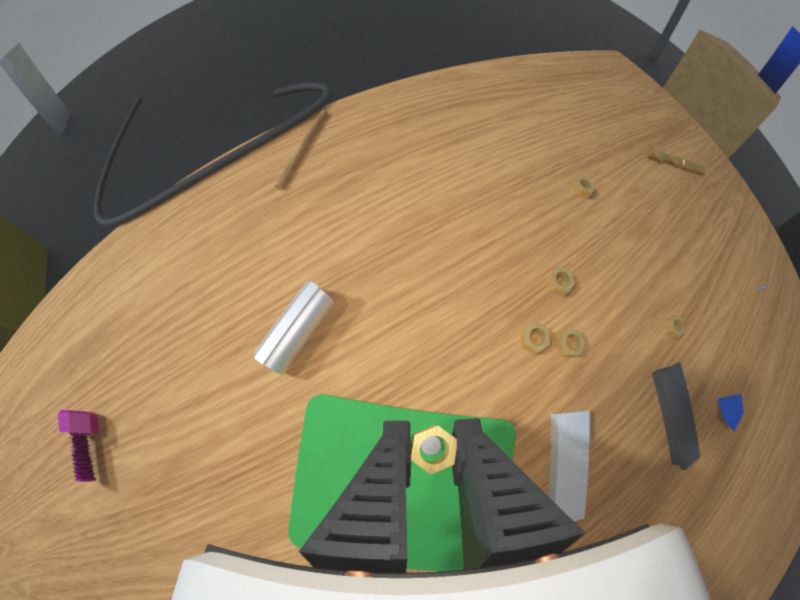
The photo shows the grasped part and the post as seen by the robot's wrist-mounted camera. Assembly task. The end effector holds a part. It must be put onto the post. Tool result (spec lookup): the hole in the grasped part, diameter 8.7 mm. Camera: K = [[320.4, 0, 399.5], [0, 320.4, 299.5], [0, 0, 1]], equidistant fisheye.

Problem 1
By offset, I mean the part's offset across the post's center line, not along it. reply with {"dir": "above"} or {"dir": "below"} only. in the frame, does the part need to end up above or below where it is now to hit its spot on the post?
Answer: {"dir": "below"}
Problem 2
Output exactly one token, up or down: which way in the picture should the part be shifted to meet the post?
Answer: down
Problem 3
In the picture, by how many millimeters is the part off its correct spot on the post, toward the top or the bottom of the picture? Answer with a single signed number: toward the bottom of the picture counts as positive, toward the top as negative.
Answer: -2 mm
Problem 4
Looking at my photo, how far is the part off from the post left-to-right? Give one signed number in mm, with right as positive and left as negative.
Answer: -2 mm
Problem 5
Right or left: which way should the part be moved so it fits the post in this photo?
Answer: right
